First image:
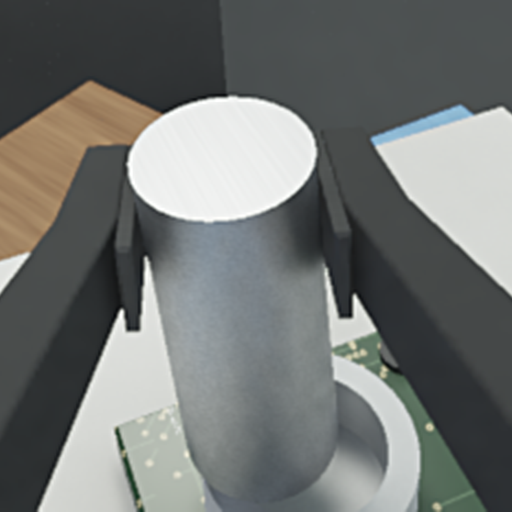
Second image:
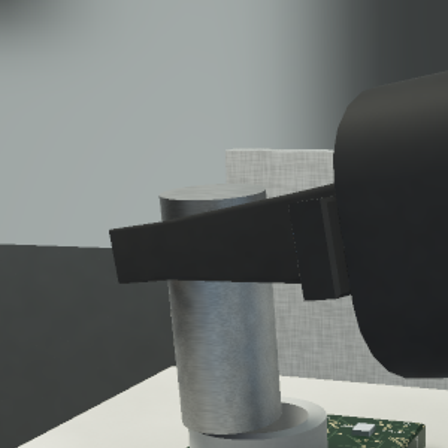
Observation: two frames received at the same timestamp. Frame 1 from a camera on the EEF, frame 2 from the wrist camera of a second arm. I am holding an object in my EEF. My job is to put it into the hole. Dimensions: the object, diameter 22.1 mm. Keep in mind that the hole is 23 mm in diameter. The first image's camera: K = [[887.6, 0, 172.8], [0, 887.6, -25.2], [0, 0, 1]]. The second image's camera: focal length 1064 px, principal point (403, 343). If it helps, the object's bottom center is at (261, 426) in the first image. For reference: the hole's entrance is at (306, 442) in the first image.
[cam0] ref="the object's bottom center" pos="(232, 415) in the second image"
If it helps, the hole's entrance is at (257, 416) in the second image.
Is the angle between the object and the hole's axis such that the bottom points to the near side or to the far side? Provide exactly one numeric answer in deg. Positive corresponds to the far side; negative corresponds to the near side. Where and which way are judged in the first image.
0

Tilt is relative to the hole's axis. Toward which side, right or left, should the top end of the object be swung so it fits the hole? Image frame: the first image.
right

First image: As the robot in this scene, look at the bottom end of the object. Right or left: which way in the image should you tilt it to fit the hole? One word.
left

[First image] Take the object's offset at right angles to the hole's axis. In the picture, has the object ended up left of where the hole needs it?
Yes

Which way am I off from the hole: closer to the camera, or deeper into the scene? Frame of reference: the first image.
Deeper into the scene.

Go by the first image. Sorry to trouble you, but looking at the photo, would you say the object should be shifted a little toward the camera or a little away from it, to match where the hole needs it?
toward

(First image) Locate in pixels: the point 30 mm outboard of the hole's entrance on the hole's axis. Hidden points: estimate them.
(301, 291)

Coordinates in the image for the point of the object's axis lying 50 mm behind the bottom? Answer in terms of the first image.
(221, 154)

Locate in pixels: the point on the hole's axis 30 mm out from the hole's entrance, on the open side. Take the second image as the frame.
(252, 287)

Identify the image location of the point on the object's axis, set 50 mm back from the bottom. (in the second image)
(213, 192)

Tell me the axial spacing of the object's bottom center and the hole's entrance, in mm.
2 mm

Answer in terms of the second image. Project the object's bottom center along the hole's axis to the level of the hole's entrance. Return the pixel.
(232, 422)

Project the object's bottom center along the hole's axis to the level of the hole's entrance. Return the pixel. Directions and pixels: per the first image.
(261, 434)

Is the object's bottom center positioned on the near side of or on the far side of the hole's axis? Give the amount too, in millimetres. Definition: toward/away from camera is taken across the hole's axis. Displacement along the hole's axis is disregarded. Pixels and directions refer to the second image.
near side, 3 mm

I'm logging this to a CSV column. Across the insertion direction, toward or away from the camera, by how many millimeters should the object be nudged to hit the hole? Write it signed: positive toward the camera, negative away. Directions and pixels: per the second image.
-3
